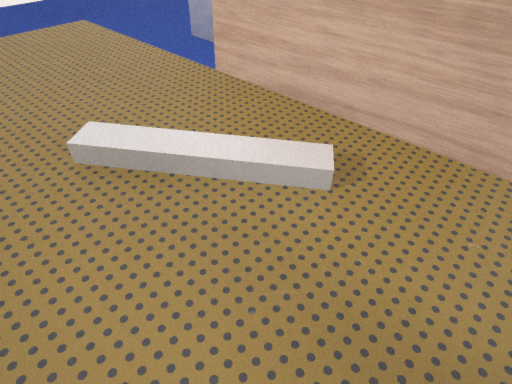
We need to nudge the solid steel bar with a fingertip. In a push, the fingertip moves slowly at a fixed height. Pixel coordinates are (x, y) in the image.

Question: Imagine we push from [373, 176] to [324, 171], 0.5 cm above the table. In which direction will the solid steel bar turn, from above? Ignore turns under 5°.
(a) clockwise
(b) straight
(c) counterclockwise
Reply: b
